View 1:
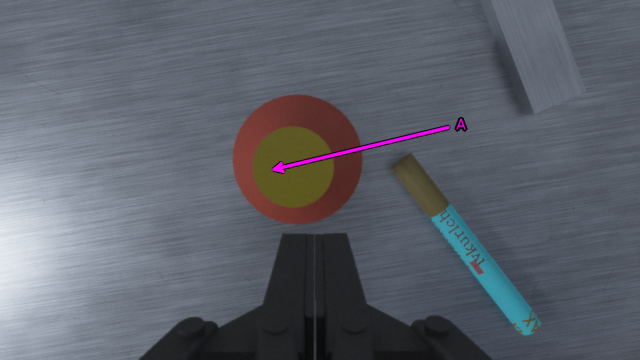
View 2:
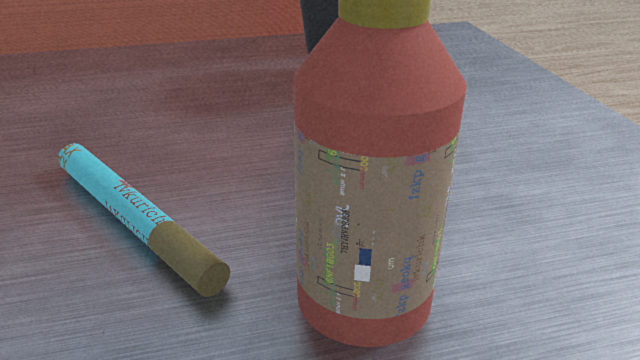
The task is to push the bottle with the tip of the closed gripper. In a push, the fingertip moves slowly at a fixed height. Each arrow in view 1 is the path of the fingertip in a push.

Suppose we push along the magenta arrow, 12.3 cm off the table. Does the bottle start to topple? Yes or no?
Yes
